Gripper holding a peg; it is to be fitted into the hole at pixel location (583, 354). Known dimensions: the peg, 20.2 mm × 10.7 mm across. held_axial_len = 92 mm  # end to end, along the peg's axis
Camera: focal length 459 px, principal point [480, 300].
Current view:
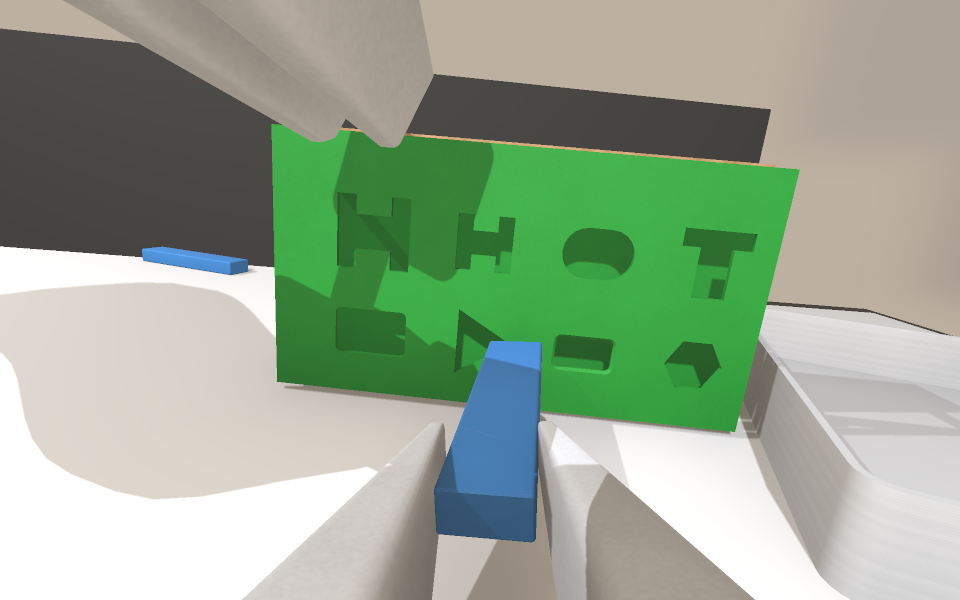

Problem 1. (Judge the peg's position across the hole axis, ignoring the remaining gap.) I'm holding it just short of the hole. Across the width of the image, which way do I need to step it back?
To the right.

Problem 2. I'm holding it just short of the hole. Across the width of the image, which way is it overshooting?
To the left.

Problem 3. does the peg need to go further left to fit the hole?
no

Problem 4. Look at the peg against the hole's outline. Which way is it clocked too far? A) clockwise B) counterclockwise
B

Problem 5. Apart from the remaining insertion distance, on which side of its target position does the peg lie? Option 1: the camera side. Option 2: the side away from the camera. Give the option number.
1

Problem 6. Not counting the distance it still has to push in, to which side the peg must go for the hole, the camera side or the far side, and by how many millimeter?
To the far side, 6.9 mm.

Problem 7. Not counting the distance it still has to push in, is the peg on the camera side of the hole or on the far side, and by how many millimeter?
On the camera side, 6.9 mm.

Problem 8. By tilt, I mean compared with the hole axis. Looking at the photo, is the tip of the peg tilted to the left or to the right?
To the right.

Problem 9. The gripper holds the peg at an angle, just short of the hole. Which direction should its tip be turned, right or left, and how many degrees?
Left, 4 degrees

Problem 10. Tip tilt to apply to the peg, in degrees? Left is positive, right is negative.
+4°
